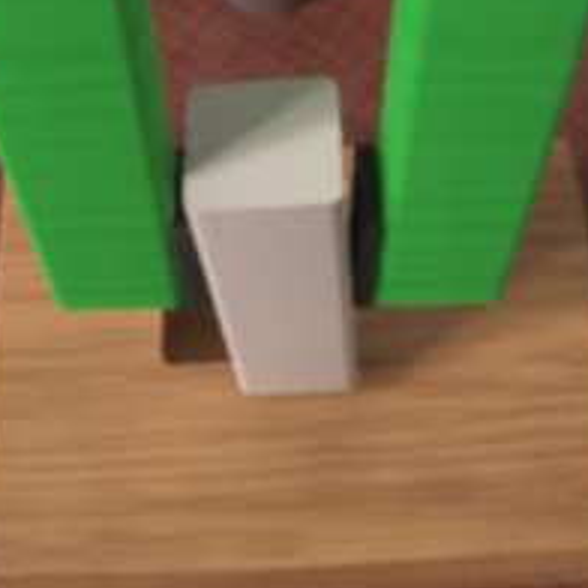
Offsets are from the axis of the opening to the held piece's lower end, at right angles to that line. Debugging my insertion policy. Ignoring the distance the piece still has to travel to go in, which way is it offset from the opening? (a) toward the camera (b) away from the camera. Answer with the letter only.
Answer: a
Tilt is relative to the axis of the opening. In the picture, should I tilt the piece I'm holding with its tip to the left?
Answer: Yes
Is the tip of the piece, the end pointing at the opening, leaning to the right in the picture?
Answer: Yes
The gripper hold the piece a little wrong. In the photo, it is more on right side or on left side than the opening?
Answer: Right side
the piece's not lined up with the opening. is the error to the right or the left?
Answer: to the right
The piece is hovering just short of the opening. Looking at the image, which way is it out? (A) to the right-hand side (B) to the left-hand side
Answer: A
